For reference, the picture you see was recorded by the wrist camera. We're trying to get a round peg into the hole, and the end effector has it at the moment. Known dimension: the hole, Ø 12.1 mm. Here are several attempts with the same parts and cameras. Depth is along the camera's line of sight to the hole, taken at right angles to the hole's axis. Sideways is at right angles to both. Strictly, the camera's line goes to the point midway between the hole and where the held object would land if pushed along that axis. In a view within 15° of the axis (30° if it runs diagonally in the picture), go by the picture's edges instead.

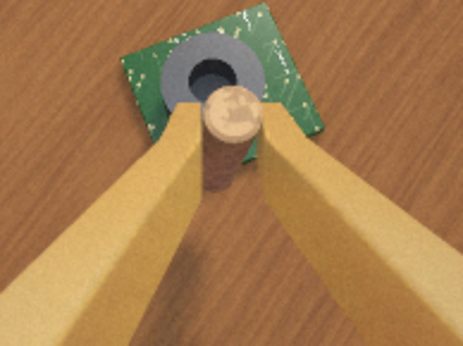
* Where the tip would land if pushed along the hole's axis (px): [213, 176]

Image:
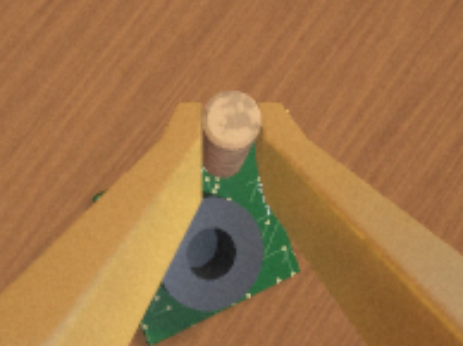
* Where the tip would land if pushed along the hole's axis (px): [220, 157]

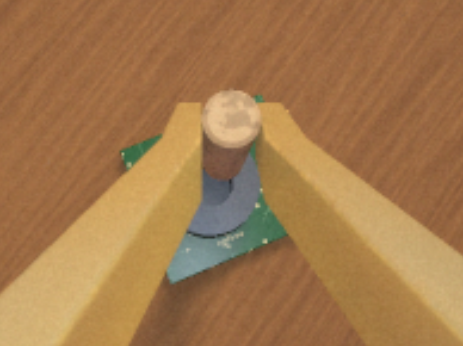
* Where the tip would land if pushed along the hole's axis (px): [220, 172]

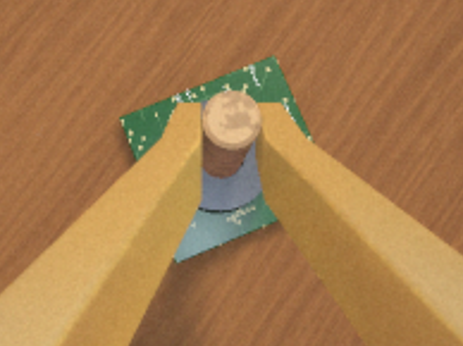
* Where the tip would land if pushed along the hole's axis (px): [220, 157]

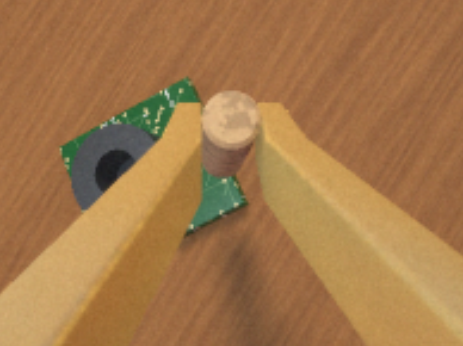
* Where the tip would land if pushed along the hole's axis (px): [235, 163]

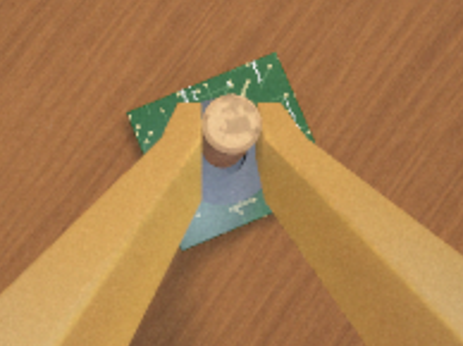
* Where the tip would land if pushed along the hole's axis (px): [221, 149]
